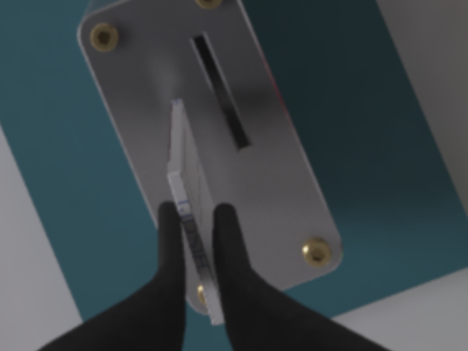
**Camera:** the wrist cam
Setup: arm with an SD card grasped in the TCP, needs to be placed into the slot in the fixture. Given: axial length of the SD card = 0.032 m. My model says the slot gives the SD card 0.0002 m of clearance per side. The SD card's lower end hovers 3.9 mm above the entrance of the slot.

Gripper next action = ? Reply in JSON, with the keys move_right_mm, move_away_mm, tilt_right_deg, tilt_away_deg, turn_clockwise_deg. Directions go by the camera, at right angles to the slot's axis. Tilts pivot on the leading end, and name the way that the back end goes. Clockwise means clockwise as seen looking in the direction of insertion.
{"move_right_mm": 8.7, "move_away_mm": -9.6, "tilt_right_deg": 4, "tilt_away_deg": -1, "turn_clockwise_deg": -6}
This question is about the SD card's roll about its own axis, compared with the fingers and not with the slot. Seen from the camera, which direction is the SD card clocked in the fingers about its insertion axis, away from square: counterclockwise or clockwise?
counterclockwise
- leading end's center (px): (193, 157)
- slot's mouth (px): (221, 93)
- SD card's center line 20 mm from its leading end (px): (195, 208)
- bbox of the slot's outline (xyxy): [192, 35, 250, 151]
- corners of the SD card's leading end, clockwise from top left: (171, 100), (181, 97), (216, 213), (206, 216)
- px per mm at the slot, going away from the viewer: 5.0
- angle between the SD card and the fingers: 3.4°
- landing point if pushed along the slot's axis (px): (192, 149)
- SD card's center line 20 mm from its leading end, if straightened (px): (203, 204)
